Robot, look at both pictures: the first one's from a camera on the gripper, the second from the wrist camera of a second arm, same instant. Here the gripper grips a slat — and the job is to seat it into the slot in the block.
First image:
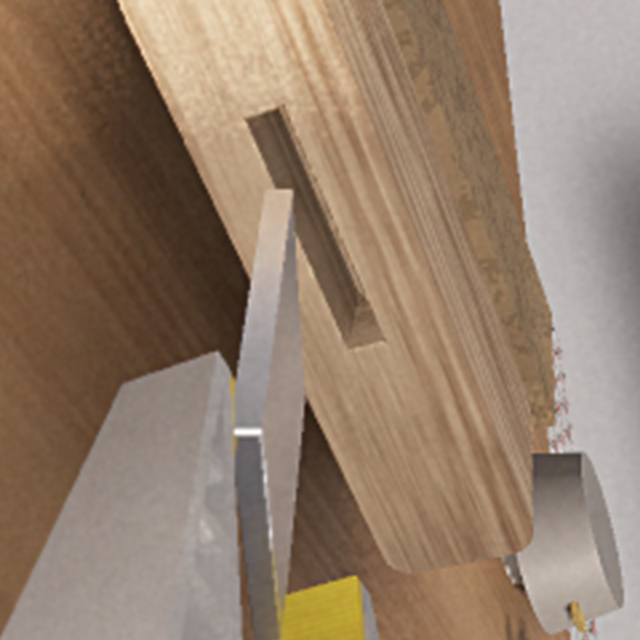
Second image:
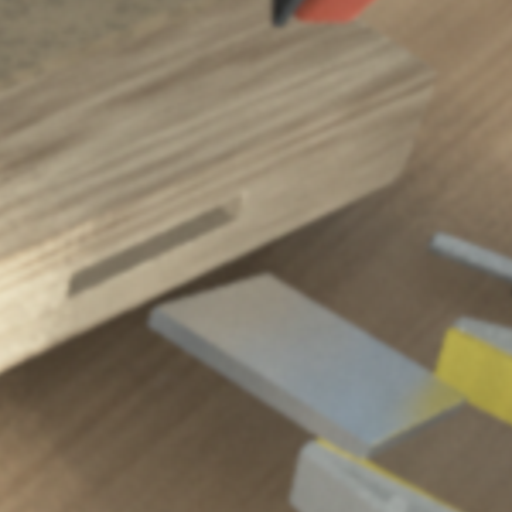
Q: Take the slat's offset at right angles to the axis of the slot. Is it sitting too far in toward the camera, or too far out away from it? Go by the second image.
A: Too far out away from it
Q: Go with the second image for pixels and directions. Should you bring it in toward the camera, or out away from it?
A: In toward the camera
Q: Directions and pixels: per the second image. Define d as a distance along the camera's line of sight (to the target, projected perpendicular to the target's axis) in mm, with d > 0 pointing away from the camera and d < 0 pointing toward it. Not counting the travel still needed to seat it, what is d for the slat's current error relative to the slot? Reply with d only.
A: 4.4
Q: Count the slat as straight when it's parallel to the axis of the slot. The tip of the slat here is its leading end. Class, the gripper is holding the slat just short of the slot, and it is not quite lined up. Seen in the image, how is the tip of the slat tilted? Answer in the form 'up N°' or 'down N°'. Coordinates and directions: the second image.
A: down 7°
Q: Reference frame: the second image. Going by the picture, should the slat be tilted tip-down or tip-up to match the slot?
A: tip-up
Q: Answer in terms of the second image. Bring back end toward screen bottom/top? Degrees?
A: Toward screen bottom, 7°
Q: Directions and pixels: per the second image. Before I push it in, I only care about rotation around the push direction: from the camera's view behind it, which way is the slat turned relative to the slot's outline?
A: Clockwise
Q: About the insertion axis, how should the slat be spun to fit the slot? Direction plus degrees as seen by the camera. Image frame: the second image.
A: CCW 21°
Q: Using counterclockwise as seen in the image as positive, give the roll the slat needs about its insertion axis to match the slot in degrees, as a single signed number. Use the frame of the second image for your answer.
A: 21
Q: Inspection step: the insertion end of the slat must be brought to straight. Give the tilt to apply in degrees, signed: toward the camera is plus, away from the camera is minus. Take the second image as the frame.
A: -6°
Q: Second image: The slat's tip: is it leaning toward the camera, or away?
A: toward
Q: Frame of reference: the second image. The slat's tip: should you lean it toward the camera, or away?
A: away
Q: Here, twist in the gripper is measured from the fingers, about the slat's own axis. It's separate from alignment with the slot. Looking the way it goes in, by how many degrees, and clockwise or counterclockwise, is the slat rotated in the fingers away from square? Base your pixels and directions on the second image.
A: It's rotated 21° clockwise away from square.
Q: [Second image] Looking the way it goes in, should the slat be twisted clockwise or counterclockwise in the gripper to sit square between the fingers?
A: It should be twisted counterclockwise in the gripper.
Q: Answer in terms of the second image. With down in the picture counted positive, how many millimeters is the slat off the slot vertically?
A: 0.8 mm
